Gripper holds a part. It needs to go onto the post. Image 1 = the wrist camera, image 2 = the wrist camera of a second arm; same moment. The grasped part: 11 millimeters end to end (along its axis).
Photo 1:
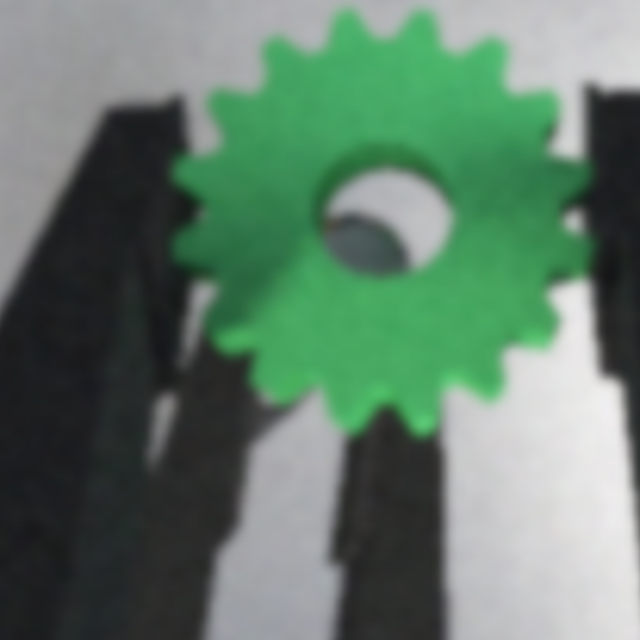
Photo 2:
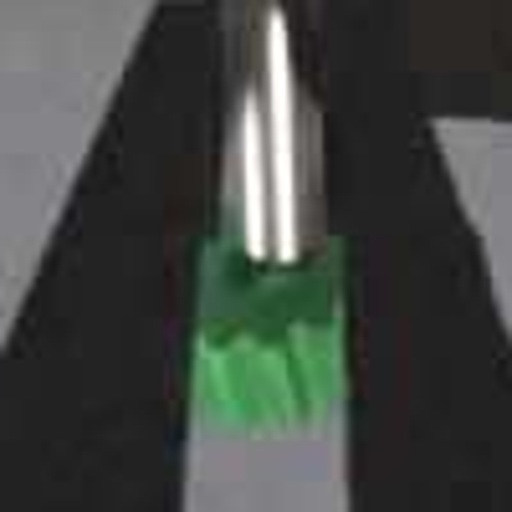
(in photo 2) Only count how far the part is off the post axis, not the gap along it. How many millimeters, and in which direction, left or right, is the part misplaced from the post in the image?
2 mm, left

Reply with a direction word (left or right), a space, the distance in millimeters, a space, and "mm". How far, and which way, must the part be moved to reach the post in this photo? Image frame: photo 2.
right 2 mm

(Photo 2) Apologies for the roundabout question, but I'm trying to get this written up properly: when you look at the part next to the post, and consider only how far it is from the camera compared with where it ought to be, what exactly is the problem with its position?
It's too far from the camera

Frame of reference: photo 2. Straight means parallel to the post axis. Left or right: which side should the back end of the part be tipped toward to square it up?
Left

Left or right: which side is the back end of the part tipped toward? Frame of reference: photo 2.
Right

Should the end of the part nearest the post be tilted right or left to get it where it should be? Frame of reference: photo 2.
right

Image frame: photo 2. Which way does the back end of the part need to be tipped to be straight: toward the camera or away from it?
The back end needs to be tipped away from the camera.

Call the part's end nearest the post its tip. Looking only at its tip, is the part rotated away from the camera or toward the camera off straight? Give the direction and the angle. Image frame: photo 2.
Away from the camera, 3°

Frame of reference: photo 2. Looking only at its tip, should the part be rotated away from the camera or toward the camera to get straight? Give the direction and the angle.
Toward the camera, 3°
